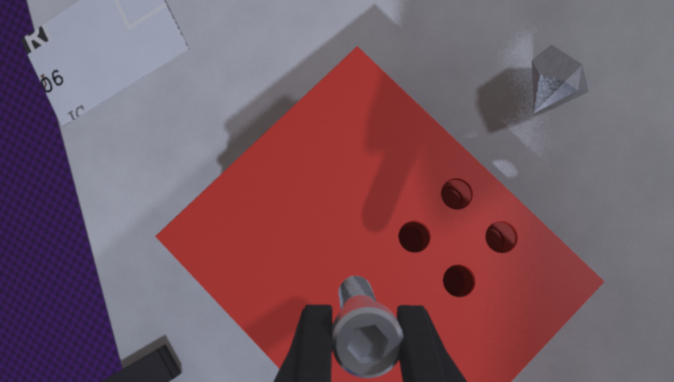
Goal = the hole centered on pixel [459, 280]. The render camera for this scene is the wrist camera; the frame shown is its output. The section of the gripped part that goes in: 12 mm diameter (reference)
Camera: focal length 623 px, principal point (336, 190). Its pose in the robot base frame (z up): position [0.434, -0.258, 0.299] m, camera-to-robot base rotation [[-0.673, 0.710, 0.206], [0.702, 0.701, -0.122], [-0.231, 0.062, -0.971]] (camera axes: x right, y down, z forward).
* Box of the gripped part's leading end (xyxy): [338, 275, 371, 307]
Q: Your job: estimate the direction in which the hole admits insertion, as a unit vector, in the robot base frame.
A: [0.32, 0.00, -0.95]
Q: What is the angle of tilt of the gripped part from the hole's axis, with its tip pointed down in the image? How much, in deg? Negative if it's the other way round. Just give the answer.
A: -13
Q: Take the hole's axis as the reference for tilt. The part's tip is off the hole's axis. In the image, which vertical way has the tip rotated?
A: Up
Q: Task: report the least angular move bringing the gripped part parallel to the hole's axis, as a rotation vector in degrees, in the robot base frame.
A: [10, -8, 3]
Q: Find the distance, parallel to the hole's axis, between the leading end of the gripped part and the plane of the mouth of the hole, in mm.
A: Unclear when looking along the axis: about 16 to 42 mm. A side view would settle it.
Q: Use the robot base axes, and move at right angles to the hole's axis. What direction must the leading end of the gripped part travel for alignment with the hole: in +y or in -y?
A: +y
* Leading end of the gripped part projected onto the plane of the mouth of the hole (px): (353, 292)
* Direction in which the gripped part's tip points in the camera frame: [-0.03, -0.06, 1.00]
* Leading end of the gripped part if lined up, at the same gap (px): (474, 278)
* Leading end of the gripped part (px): (355, 291)
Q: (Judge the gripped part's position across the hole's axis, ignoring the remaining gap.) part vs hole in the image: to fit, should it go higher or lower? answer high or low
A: high
